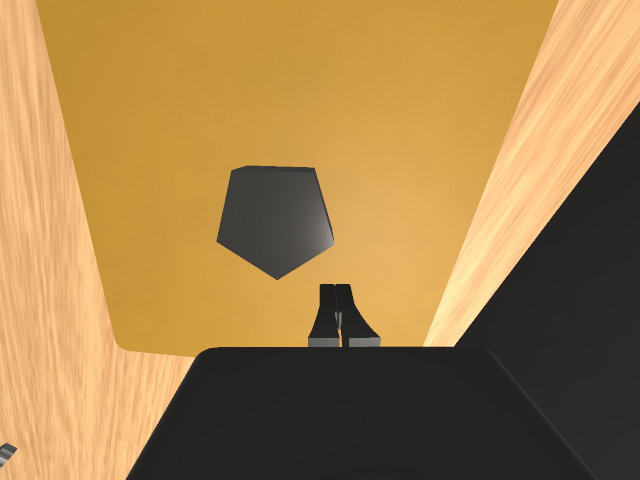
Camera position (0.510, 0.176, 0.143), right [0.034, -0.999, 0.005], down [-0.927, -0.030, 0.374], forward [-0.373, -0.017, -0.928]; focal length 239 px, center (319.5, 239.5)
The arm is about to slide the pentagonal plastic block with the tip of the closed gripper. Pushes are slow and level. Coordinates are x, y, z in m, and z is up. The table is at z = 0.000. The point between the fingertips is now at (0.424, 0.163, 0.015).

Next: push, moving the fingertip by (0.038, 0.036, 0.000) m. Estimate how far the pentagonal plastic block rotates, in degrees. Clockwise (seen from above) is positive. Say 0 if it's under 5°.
29
